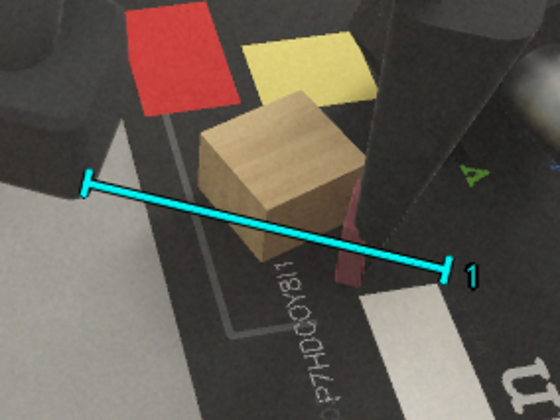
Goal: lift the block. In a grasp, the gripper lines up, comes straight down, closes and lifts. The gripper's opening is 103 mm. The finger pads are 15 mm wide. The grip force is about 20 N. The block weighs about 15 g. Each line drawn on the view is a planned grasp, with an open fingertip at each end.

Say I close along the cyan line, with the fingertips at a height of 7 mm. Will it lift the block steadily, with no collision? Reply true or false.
false
